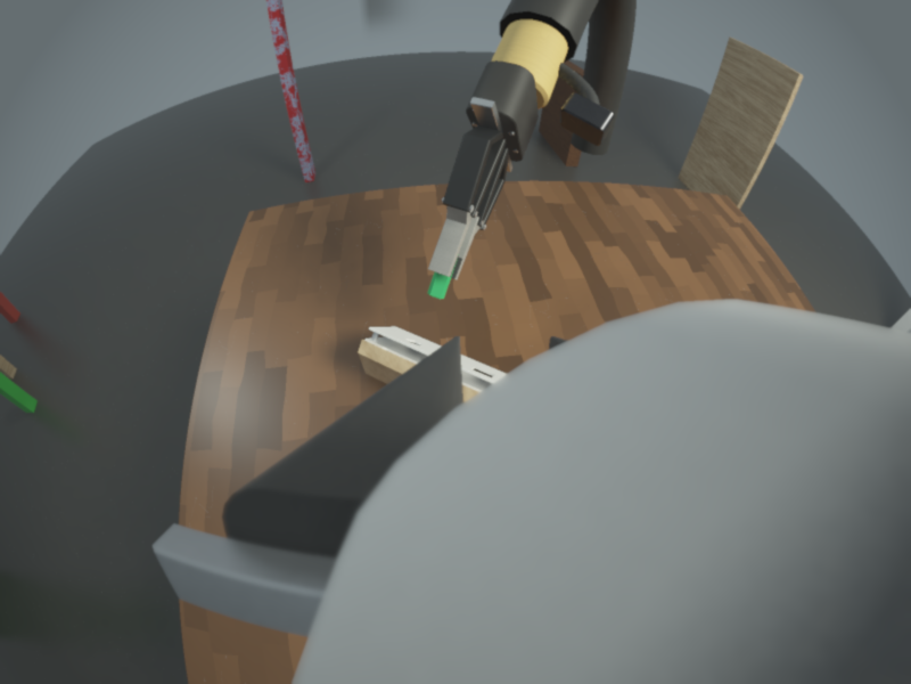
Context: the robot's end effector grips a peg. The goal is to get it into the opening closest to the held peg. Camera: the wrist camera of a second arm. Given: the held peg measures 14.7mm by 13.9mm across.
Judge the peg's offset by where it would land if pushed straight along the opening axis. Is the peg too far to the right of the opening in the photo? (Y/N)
Y
